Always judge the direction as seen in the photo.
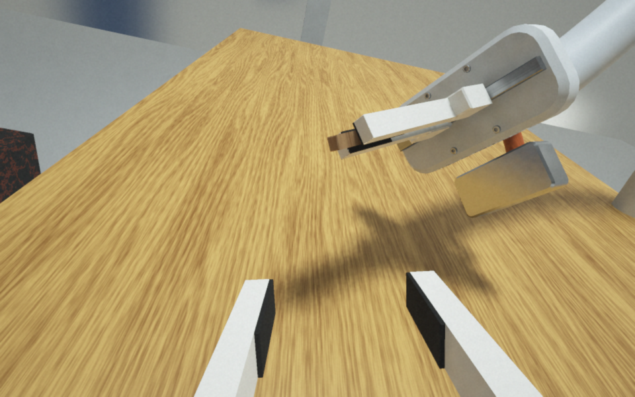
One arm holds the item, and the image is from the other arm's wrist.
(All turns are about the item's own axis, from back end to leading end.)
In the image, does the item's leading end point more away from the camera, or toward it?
Toward

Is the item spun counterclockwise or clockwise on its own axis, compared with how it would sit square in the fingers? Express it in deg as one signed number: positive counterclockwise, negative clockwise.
-16.3
